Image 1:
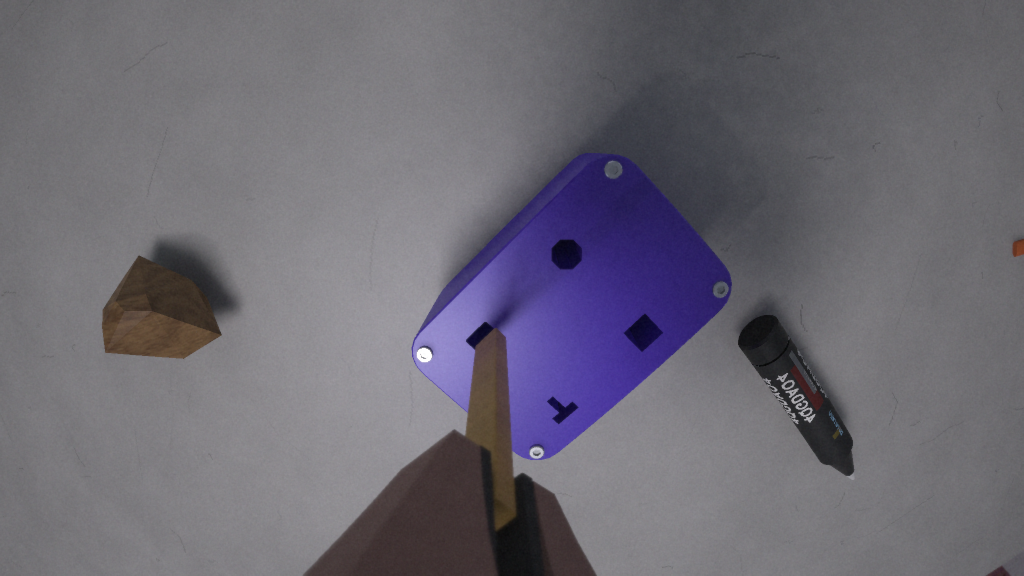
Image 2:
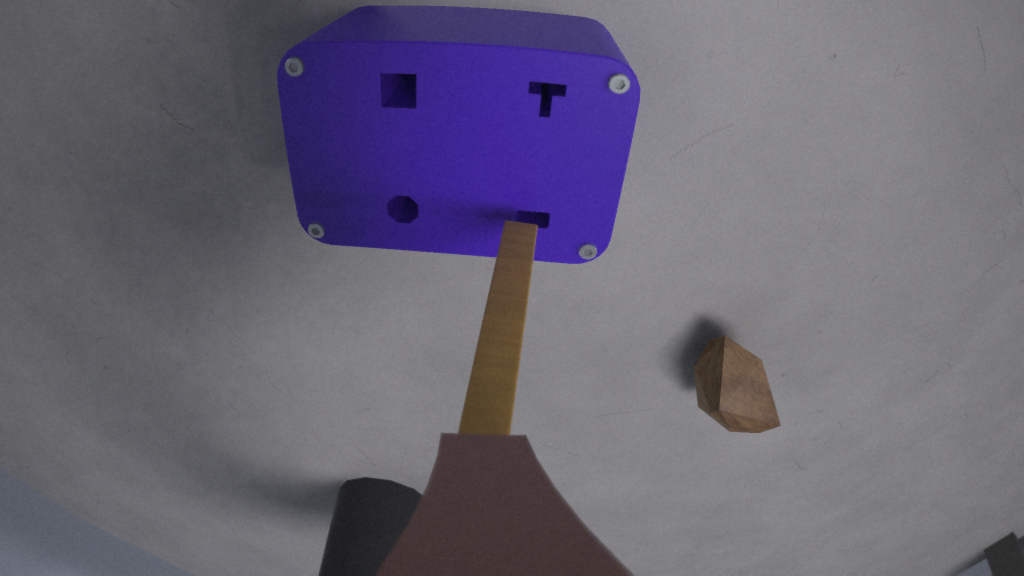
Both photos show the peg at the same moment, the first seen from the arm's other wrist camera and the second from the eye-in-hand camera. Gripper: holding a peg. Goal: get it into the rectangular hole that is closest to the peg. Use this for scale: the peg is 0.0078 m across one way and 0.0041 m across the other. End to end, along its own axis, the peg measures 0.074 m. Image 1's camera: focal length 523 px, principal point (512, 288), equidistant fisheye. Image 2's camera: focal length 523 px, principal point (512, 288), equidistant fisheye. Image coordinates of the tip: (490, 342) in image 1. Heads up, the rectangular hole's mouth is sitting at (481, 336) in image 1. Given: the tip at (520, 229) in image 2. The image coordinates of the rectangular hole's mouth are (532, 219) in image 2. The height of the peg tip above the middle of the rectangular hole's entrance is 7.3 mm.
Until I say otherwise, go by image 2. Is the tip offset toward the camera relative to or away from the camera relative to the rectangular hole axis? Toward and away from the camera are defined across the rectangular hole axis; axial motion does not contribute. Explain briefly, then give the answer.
Image 2: tip at (520, 229), rectangular hole at (532, 219)
Image 1: tip at (490, 342), rectangular hole at (481, 336)
Let g be the gap along the axis, d the offset away from image 2's camera, and s the offset to the right in image 2
s ≈ -2.9 mm
In image 2 it looks 2.5 mm out along the axis: 0.54 g + 0.84 d + 0.02 s = 2.5
In image 1 it looks 1.0 mm out along the axis: 0.36 g - 0.43 d + 0.83 s = 1.0
Solving: g = 7.4 mm, d = -1.7 mm
=> Toward

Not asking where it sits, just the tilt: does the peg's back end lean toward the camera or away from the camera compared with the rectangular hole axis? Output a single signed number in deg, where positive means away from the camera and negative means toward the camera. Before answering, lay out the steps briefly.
If it were straight, the peg would be seen about 34° from end-on
It's seen about 33° from end-on
Its back end leans 34 - 33 = 1° toward the camera, so its tip points away from the camera
=> -1

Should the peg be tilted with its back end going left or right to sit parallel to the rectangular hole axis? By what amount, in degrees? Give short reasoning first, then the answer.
Tip at (520, 229)
50 mm back along its center line: (490, 399)
If it were straight, that would be at (511, 402)
The difference has a component of 21.4 px left
At about 6.16 px/mm, that's 21.4 / 6.16 = 3.5 mm
Its back end leans asin(3.5 / 50) = 4° that way, so its tip points right
=> Right, 4 degrees
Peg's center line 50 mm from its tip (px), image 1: (487, 434)
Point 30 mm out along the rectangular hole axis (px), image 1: (470, 383)
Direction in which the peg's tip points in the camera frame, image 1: [-0.03, -0.22, 0.98]
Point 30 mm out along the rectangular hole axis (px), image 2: (531, 299)
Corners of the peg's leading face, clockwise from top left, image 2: (504, 220), (537, 224), (535, 239), (503, 234)
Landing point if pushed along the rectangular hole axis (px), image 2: (521, 213)
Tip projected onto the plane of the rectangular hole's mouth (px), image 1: (492, 332)
